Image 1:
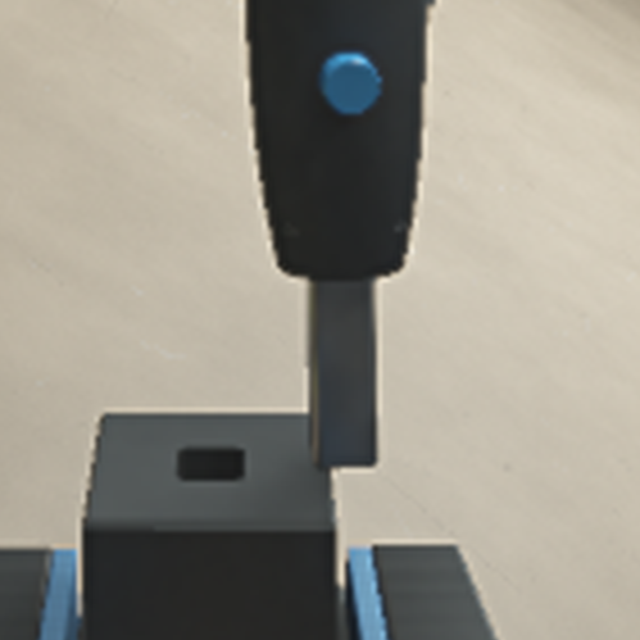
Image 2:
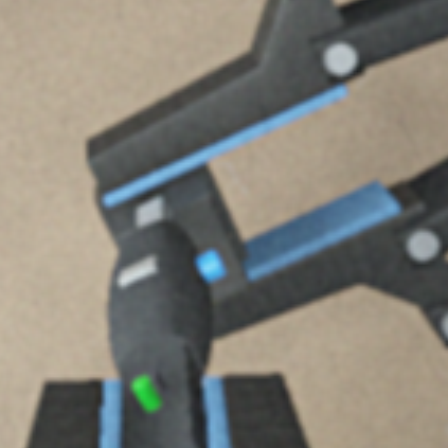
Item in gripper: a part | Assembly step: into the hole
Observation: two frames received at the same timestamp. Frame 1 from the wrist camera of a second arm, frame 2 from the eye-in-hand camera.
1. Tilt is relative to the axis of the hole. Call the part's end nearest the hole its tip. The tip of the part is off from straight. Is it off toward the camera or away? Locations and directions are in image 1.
toward

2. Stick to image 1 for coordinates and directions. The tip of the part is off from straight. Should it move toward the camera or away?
away

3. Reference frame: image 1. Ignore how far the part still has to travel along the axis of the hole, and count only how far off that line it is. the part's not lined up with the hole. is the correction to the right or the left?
to the left

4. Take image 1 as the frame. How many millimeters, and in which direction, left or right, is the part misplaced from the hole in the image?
8.7 mm, right

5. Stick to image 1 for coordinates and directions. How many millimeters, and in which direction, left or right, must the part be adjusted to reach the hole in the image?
8.7 mm, left
